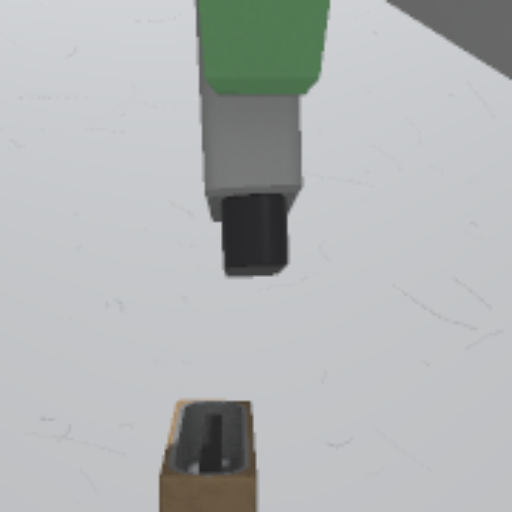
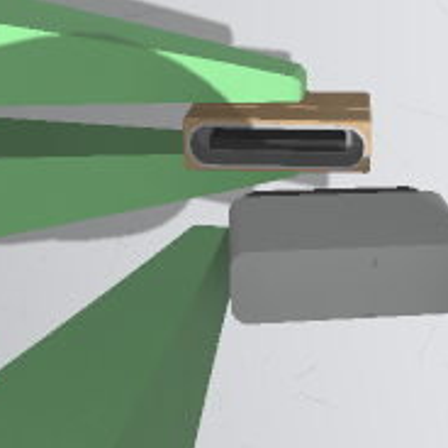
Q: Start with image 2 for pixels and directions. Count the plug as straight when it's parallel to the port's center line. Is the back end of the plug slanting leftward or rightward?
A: It slants rightward.

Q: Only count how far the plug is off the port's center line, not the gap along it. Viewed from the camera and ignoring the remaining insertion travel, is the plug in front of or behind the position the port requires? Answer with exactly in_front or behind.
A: behind

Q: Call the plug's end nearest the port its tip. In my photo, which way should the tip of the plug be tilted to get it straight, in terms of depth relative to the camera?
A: Toward the camera

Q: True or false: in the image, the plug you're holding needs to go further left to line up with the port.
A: True

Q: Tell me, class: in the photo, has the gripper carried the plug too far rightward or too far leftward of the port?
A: It has carried it too far rightward.

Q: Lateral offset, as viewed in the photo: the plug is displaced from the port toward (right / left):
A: Right
